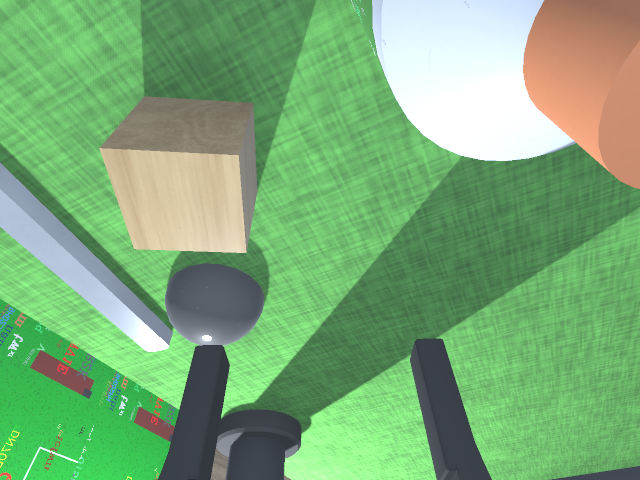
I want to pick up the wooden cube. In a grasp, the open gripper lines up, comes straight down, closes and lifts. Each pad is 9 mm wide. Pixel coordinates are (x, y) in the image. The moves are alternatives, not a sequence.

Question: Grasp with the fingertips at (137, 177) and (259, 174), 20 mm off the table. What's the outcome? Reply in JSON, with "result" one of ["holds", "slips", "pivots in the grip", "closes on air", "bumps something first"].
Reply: {"result": "holds"}

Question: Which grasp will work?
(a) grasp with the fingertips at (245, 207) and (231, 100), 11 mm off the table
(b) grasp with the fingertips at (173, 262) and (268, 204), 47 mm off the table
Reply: (a)

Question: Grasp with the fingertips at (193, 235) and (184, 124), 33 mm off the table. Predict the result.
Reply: It's held firmly, and lifts cleanly.

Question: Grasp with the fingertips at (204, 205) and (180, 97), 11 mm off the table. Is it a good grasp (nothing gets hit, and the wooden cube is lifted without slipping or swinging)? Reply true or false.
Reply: true
